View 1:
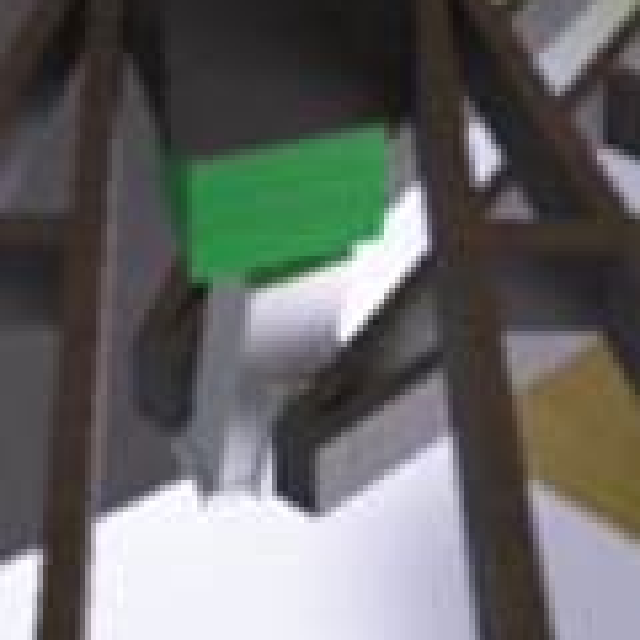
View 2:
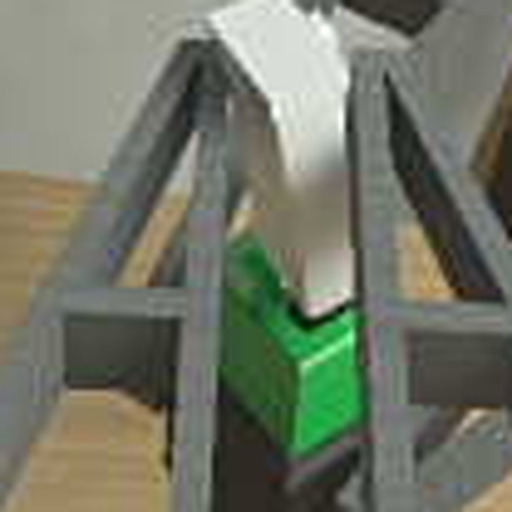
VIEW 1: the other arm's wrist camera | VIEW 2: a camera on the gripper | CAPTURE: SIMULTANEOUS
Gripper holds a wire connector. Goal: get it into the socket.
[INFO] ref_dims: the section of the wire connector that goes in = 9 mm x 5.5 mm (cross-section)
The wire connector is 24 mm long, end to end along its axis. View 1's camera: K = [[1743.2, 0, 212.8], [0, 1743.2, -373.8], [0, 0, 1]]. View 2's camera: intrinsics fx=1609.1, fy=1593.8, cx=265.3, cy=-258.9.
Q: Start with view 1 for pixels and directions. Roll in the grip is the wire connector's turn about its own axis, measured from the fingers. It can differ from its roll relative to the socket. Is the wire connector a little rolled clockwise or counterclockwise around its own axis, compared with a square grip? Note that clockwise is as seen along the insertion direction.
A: Counterclockwise

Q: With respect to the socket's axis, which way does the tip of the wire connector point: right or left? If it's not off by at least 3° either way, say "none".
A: Right

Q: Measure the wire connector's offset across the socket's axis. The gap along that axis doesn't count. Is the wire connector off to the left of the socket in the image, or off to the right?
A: It's off to the right.

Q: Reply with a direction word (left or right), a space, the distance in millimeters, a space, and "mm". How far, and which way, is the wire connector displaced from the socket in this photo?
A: right 1.4 mm

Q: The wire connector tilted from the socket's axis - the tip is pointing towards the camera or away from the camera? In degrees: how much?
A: Towards, 8°

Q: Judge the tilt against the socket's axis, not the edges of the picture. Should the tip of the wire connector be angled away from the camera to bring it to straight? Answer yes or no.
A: yes

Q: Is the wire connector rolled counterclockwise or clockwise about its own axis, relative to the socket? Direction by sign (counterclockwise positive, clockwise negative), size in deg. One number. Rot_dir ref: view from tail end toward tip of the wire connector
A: -10

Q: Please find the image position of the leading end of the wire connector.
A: [288, 244]

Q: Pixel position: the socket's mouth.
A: [268, 215]

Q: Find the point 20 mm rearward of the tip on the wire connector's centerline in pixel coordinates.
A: [256, 422]

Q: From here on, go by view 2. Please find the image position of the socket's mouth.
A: [297, 280]

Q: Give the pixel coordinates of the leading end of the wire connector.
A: [313, 266]

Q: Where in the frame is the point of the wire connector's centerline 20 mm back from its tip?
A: [281, 83]

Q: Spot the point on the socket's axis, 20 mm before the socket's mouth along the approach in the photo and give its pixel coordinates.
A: [315, 94]

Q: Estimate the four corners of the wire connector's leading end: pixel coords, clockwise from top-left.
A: [257, 244], [316, 215], [371, 290], [309, 322]

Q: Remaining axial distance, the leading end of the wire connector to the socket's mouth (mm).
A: 2.8 mm

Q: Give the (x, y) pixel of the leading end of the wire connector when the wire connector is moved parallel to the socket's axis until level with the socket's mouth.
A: [310, 291]

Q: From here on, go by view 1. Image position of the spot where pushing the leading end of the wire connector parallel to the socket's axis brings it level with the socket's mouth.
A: [288, 213]
